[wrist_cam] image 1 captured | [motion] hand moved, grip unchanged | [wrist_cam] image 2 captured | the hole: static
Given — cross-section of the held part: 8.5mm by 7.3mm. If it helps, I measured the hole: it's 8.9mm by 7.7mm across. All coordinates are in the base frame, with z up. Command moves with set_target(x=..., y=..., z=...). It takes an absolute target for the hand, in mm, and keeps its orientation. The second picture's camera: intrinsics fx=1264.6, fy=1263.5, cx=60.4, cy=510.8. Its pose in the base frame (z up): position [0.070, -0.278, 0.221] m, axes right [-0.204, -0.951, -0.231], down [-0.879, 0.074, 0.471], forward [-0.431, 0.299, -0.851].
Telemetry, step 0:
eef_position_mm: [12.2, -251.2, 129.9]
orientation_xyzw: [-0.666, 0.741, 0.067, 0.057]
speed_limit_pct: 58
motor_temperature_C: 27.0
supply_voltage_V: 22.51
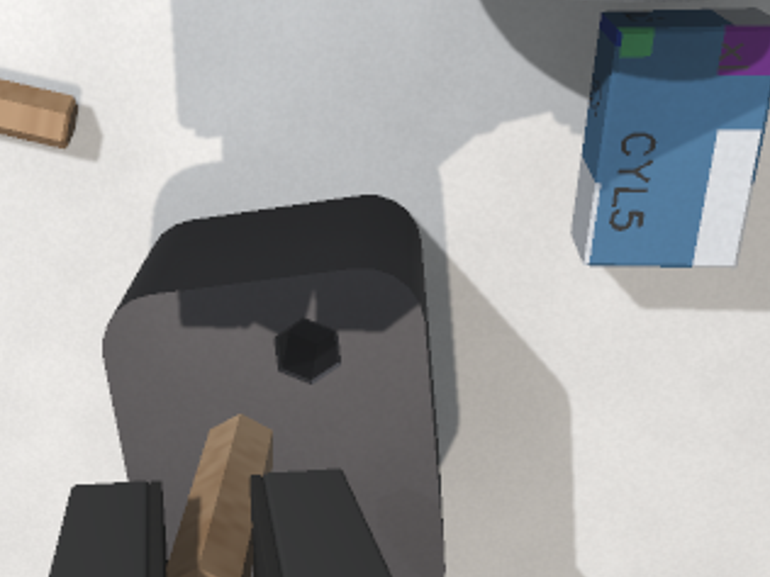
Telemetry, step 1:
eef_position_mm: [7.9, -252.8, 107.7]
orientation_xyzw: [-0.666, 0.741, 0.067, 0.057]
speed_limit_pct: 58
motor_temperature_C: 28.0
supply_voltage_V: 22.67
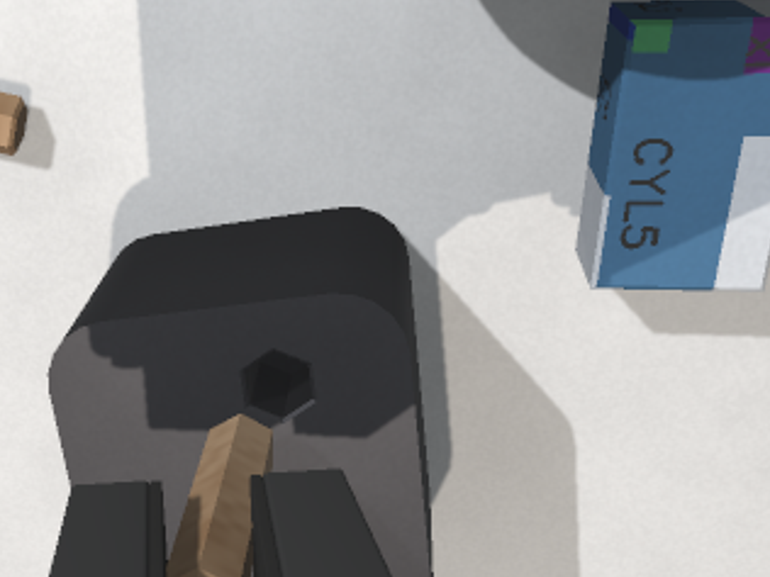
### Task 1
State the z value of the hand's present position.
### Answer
107.7

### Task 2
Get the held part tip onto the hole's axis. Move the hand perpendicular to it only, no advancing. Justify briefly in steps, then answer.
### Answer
Now at [7.9, -252.8, 107.7]
Move by [4.0, -4.1, 0.0]
x: 7.9 + 4.0 = 11.9
y: -252.8 - 4.1 = -256.9
z: 107.7 + 0.0 = 107.7
Final answer: set_target(x=11.9, y=-256.9, z=107.7)

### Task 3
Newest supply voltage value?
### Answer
22.67 V

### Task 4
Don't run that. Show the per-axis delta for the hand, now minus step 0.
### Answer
[-4.3, -1.6, -22.2]
